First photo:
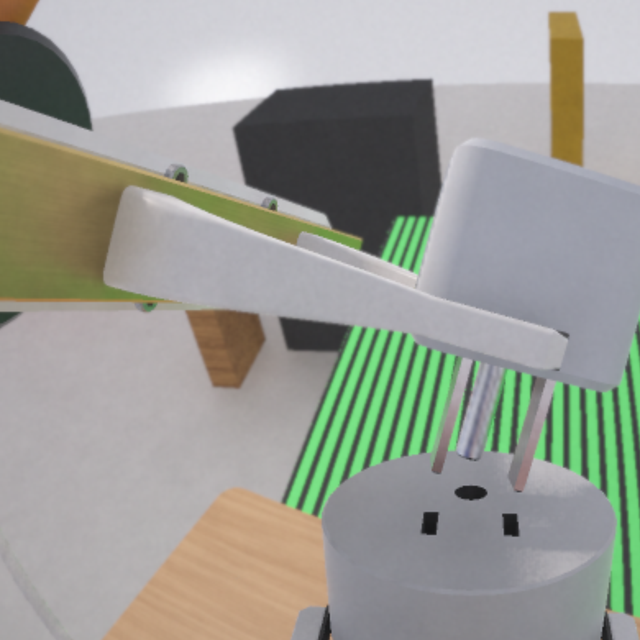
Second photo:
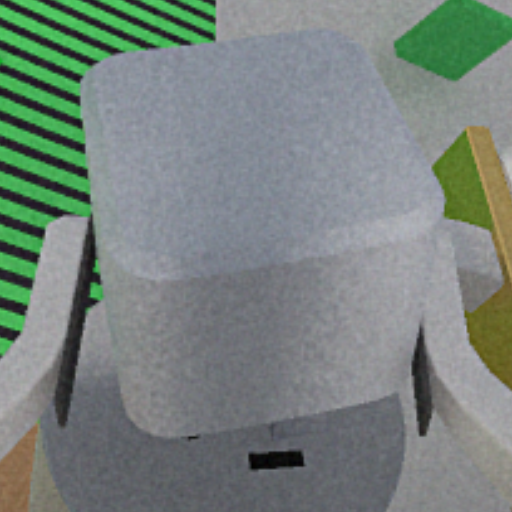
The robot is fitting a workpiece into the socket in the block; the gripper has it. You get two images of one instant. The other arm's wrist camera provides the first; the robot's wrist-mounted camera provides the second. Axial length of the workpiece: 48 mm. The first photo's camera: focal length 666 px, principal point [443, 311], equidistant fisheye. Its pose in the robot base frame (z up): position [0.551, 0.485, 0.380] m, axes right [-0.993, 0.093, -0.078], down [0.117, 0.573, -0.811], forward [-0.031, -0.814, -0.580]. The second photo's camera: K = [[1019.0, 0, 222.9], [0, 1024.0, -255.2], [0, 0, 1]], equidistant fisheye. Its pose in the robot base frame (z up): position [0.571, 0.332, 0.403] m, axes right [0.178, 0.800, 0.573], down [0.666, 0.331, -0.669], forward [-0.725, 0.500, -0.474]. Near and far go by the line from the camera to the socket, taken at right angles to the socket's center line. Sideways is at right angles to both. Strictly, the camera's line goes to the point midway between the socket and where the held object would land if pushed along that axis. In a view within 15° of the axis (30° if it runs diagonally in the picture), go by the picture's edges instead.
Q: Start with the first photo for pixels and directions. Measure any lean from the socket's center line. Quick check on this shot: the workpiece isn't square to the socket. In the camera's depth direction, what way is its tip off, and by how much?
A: Toward the camera, 9°
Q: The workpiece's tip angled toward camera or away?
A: toward
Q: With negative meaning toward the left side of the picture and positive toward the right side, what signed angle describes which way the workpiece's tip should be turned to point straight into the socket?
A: +14°
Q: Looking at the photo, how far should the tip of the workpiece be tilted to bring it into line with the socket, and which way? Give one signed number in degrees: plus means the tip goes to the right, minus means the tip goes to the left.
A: 14°
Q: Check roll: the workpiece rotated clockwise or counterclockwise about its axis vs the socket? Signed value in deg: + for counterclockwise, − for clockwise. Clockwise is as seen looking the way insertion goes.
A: 5
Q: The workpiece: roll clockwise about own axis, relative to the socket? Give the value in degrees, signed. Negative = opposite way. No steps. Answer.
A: -5
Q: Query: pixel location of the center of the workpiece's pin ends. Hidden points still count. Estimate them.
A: [471, 467]
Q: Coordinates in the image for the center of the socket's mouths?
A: [470, 508]
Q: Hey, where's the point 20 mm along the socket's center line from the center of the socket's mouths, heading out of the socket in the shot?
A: [473, 394]
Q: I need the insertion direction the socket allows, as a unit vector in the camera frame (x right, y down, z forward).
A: [0.00, 0.98, 0.20]
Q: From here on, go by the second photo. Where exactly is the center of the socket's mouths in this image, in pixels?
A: [232, 418]
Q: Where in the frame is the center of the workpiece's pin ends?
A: [243, 400]
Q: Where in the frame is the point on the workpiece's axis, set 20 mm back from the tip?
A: [246, 306]
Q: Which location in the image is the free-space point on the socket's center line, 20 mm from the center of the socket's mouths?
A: [265, 366]
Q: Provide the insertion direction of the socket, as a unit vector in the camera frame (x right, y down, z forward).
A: [-0.18, 0.82, 0.55]
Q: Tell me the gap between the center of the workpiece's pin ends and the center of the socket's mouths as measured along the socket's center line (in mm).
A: 7.6
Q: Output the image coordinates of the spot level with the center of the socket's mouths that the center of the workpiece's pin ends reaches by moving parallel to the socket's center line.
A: [231, 418]
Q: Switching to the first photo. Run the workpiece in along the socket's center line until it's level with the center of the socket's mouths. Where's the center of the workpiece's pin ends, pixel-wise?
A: [470, 508]
